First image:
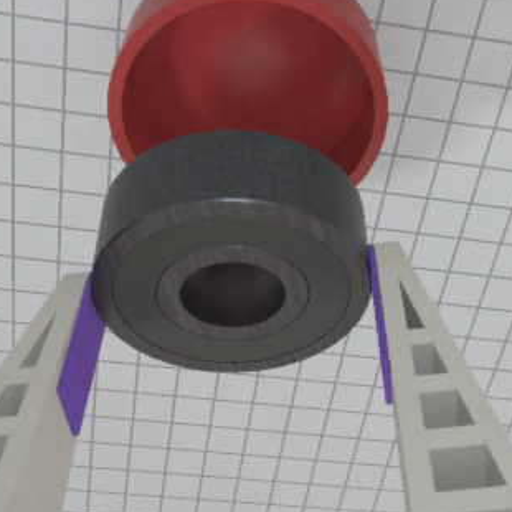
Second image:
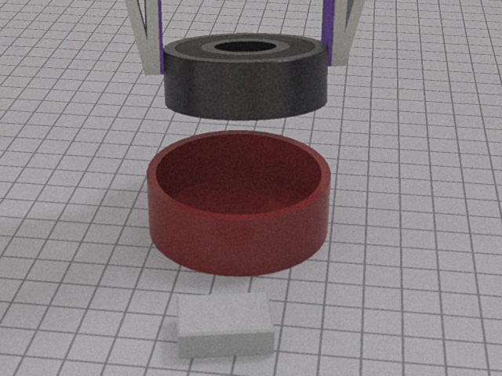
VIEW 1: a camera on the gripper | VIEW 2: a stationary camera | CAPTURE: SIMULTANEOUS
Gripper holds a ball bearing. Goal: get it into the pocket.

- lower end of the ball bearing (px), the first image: (235, 226)
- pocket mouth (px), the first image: (249, 116)
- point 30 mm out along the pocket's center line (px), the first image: (242, 211)
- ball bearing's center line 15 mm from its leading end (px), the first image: (233, 293)
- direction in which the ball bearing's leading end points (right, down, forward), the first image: [-0.07, -0.69, 0.72]
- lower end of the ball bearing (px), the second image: (246, 100)
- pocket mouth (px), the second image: (238, 171)
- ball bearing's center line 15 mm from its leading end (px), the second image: (245, 48)
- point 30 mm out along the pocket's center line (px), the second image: (239, 73)
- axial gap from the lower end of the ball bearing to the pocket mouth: 16 mm
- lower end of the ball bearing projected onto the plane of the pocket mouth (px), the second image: (245, 148)
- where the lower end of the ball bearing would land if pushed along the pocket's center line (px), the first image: (239, 177)
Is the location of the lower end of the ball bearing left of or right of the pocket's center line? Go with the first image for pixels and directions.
left
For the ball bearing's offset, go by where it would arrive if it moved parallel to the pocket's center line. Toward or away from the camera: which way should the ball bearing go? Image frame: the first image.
Toward the camera
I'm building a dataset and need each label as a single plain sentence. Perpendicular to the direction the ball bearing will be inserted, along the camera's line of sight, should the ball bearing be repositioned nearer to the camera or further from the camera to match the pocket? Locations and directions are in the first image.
It should be repositioned nearer to the camera.
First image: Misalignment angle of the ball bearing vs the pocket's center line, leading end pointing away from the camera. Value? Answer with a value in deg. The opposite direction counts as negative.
-11
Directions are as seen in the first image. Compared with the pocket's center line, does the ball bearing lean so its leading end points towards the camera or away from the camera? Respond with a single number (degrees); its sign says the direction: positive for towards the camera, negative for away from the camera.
11
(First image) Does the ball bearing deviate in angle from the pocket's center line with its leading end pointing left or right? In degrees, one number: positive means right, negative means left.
-2
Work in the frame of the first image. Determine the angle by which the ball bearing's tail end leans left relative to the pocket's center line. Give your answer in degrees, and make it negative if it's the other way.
-2
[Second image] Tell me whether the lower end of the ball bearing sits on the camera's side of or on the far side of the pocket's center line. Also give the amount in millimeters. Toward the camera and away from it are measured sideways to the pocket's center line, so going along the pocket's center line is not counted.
far side, 14 mm
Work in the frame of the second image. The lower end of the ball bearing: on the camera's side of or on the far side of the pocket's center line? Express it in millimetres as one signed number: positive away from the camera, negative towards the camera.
14
